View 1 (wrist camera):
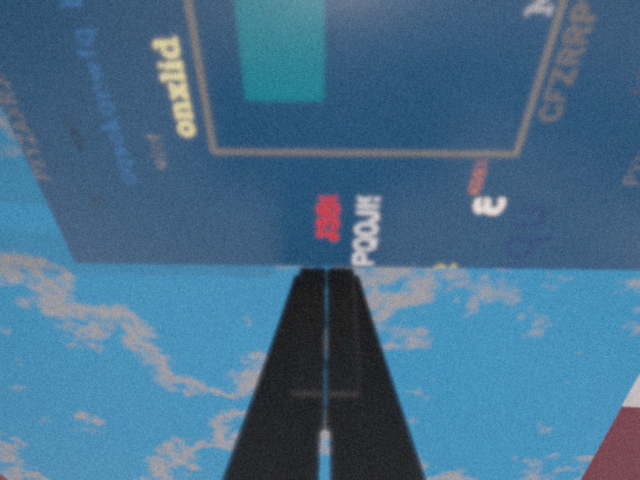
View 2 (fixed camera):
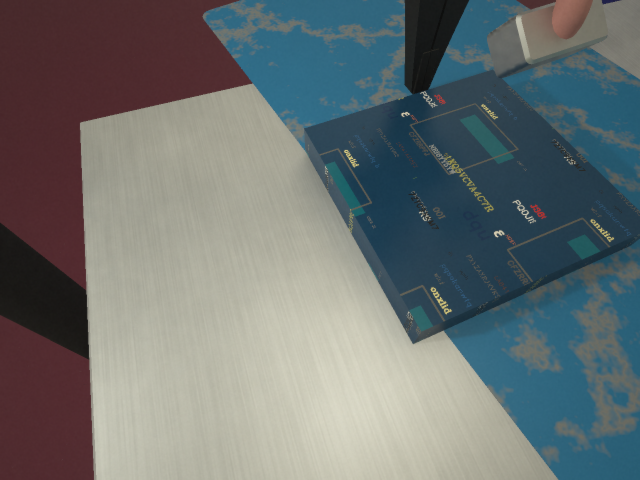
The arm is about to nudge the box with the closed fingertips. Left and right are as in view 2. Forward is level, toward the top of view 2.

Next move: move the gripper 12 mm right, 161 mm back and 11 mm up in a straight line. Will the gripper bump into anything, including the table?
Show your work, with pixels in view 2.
Path of the gripper's tip: (416, 87) to (479, 267)
Height above the table: 11 mm to 22 mm
After 10 mm, a finger hits the box at (433, 88).
Answer: Yes
